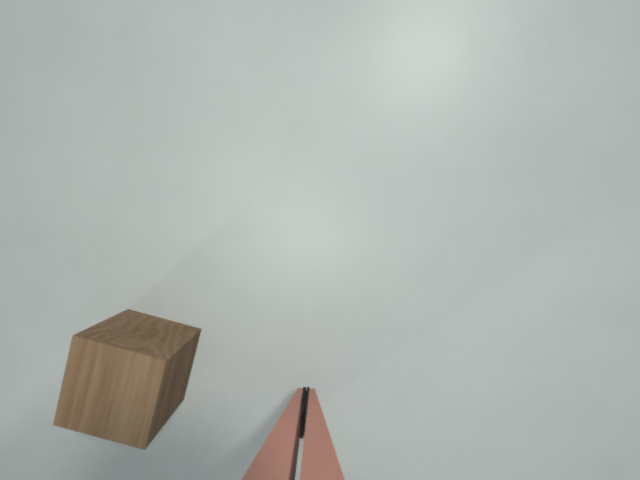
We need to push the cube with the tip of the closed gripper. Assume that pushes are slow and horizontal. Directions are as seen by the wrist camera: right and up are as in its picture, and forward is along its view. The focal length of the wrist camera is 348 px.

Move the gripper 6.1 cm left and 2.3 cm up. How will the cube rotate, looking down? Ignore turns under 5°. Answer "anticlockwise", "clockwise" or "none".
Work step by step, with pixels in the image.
The push goes from (305, 401) to (167, 351).
In the image, it goes mostly left.
The center of mass is at (135, 371). Projected to the push's height, it's at (150, 359).
The push's line passes above the center of mass.
Pushing left, above the center of mass, turns it counterclockwise.
Answer: anticlockwise

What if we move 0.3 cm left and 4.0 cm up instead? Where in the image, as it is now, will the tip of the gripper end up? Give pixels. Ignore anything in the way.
(299, 313)
